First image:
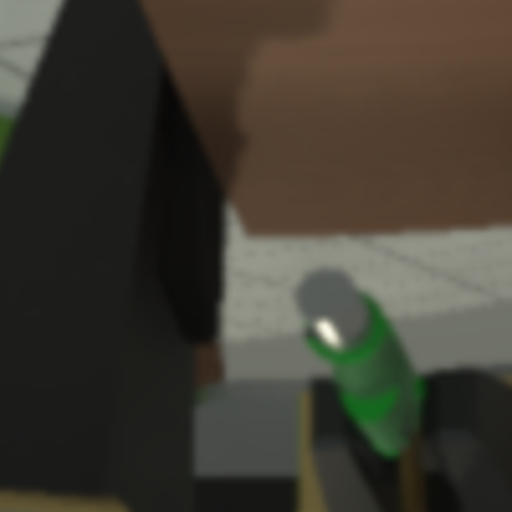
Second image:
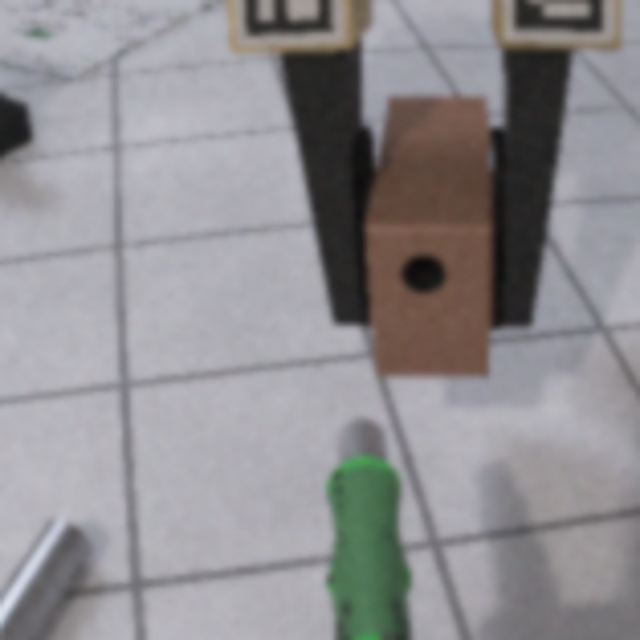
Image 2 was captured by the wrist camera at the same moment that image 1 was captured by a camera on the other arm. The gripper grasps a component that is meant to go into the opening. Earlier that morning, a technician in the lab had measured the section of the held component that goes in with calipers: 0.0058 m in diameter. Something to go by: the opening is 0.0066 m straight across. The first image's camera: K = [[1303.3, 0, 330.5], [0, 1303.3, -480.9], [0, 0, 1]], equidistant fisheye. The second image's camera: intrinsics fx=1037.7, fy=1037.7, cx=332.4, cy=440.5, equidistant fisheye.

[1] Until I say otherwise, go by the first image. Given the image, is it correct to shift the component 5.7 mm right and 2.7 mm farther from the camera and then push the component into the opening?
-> No. Tilt the component's back end 7 degrees left and 9 degrees farther from the camera, pivoting on its tip. Then make that move, and guide it straight in.
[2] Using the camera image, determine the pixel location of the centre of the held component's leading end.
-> [325, 294]
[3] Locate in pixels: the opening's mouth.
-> [372, 125]
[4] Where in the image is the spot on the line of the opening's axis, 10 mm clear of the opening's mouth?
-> [375, 168]
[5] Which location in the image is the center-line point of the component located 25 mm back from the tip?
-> [368, 364]
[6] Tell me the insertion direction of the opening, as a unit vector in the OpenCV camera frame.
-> [-0.05, -0.71, -0.70]
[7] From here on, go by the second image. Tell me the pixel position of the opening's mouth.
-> [423, 274]
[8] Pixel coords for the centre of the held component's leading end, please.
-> [360, 438]
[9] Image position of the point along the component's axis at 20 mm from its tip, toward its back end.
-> [367, 548]
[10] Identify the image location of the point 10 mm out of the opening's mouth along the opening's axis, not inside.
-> [420, 312]
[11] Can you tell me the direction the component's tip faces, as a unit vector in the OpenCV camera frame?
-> [-0.01, -0.54, 0.84]
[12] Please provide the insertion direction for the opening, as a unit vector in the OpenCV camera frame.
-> [0.11, -0.66, 0.74]
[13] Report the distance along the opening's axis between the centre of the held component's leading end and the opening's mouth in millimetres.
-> 40.8 mm
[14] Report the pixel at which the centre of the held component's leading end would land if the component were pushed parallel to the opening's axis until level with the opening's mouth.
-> [386, 254]
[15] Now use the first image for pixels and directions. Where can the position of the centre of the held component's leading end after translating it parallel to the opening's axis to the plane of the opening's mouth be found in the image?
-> [292, 175]
